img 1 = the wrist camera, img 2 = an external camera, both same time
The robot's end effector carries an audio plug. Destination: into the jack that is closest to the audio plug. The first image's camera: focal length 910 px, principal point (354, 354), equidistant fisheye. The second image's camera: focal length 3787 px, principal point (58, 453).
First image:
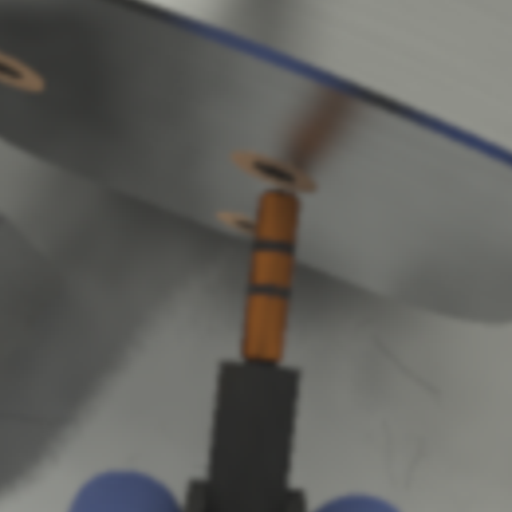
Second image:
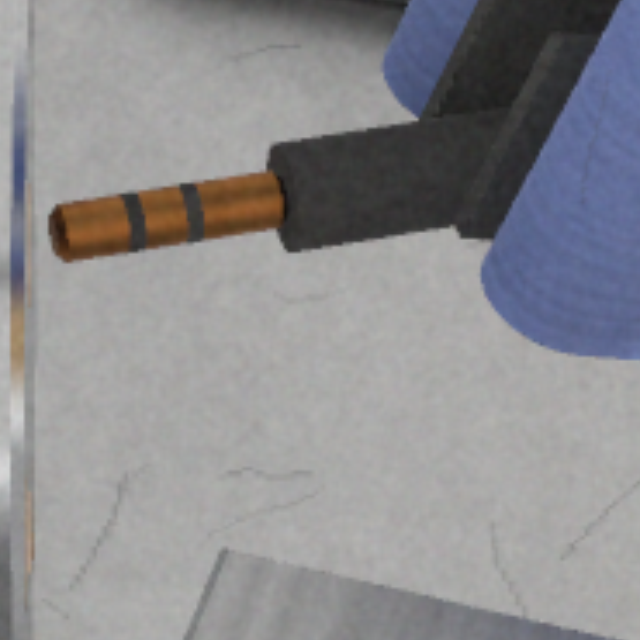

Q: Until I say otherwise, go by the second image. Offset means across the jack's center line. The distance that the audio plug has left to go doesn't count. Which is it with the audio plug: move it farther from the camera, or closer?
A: Move it closer to the camera, 1.0 mm.

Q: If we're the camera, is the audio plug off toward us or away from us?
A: away from us

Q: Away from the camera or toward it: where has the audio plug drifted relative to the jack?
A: Away from it

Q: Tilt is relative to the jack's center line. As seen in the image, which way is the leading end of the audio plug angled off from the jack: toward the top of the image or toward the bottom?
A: bottom

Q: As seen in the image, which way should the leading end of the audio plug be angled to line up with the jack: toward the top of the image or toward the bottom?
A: top

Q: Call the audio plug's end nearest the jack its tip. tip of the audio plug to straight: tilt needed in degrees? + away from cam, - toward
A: +11°

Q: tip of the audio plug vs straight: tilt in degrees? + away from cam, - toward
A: -11°
